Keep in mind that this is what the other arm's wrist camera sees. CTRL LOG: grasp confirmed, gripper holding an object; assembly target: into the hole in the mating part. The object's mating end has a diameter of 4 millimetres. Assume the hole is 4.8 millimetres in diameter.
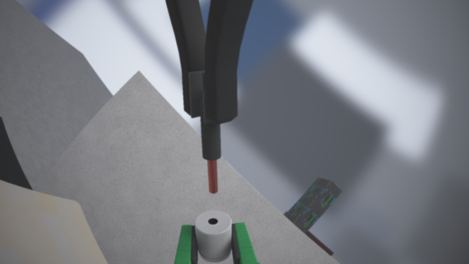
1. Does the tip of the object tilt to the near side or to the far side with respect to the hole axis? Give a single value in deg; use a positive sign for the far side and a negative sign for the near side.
0.0
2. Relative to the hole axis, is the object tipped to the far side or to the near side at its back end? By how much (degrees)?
0.0 deg
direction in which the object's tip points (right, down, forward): [0.03, 0.98, 0.22]
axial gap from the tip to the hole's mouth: 16.6 mm
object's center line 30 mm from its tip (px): (210, 128)
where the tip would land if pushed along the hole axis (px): (214, 218)
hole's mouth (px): (212, 221)
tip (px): (213, 192)
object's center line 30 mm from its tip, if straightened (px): (210, 128)
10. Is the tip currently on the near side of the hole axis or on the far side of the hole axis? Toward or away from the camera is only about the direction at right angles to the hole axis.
far side
